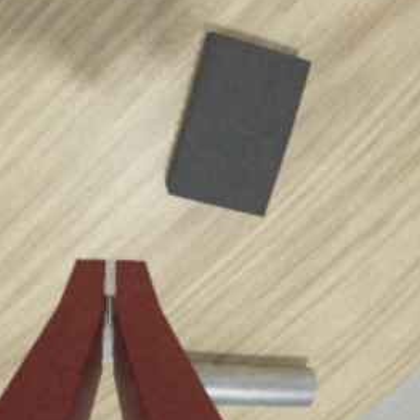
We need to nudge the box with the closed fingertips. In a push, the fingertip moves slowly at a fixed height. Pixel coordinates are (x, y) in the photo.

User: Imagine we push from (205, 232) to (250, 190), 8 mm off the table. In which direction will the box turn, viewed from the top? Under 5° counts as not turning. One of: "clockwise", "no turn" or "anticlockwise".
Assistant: anticlockwise
